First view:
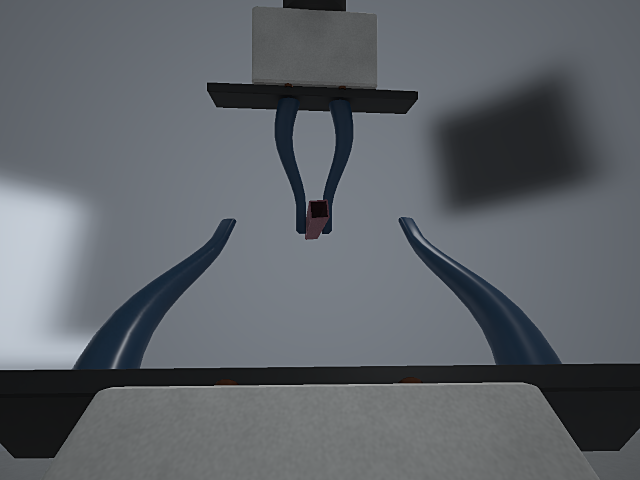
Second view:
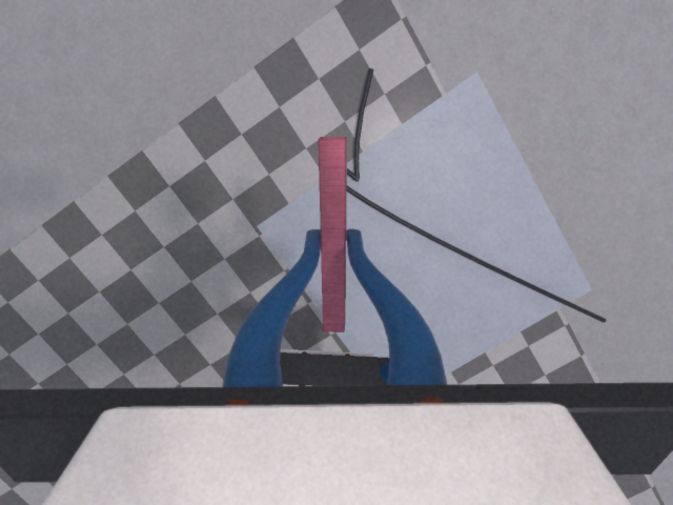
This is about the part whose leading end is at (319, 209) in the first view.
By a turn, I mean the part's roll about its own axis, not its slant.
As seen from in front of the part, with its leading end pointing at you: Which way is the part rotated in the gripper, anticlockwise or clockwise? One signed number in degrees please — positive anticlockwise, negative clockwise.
5
